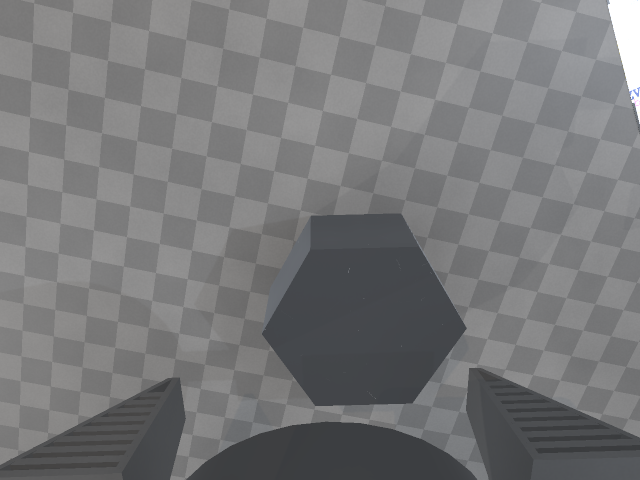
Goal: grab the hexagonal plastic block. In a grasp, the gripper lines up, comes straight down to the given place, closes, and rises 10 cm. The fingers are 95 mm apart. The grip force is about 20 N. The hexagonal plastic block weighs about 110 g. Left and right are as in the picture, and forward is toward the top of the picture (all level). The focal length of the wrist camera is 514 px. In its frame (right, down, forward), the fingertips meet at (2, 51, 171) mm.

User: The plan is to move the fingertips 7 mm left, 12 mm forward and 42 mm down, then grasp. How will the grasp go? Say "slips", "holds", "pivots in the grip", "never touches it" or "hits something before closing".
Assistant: hits something before closing

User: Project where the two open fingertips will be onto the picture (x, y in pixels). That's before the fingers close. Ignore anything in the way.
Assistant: (187, 308) and (423, 300)
